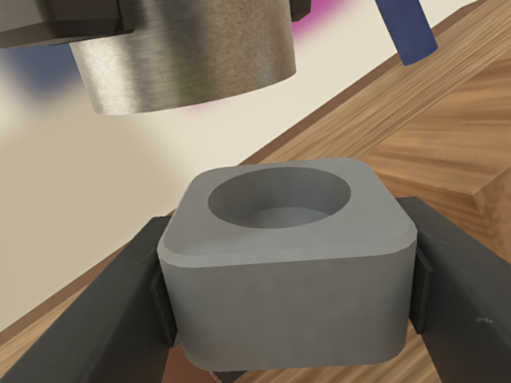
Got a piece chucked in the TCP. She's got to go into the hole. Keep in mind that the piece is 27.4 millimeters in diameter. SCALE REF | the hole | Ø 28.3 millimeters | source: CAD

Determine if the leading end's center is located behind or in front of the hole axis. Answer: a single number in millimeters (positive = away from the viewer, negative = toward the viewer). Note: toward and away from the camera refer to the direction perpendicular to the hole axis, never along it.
-12.8
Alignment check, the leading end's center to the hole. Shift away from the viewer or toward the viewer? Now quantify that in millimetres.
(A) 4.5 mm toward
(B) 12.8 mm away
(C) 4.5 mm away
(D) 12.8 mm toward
B
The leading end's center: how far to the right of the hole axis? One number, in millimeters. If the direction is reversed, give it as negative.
-11.0
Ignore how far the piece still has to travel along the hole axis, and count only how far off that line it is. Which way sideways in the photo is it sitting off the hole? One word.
left
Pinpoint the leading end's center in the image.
(197, 86)
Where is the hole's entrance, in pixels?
(278, 192)
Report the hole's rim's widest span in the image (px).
144
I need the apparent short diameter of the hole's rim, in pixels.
60
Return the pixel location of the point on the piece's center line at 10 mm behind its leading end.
(178, 5)
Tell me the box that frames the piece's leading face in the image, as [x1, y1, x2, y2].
[94, 66, 296, 114]
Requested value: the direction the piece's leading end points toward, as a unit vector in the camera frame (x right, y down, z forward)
[0.16, 0.89, 0.43]
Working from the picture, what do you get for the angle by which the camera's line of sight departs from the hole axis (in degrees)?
65
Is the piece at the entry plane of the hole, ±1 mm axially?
No
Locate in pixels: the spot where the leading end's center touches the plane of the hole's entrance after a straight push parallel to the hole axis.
(221, 231)
